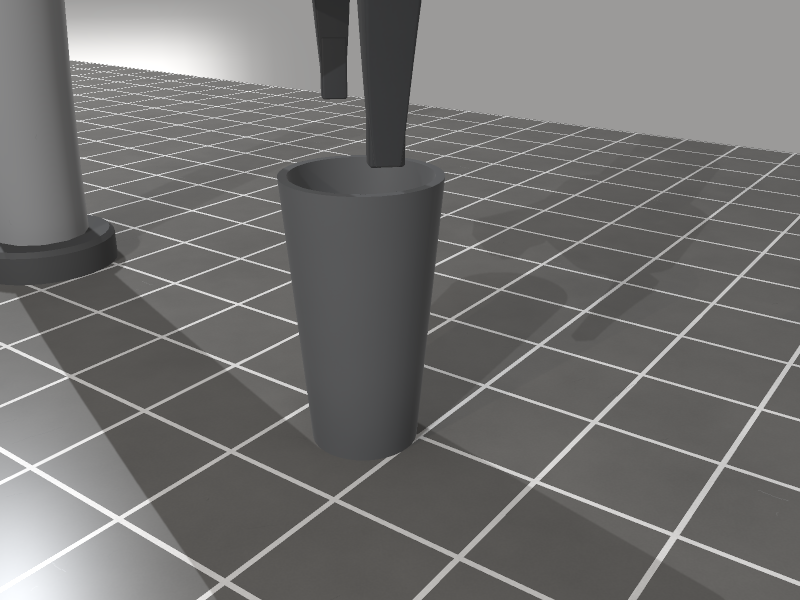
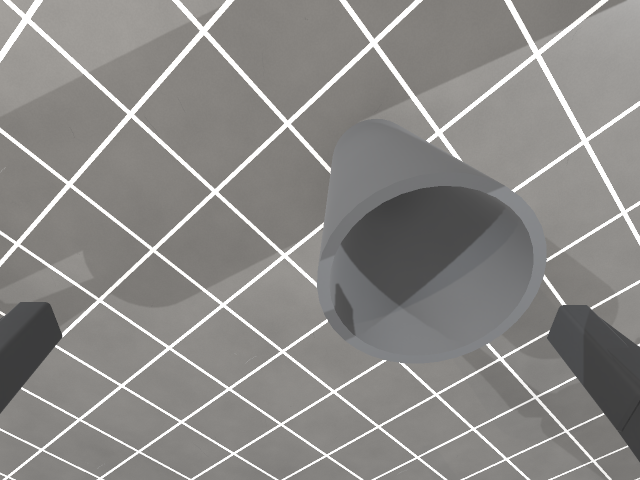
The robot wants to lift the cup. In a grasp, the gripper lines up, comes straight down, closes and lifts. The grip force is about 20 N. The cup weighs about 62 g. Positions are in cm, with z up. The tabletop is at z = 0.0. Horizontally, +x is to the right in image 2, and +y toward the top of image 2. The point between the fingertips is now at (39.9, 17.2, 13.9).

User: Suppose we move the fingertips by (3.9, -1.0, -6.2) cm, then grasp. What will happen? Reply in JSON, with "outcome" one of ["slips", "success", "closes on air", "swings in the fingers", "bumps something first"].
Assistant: {"outcome": "success"}
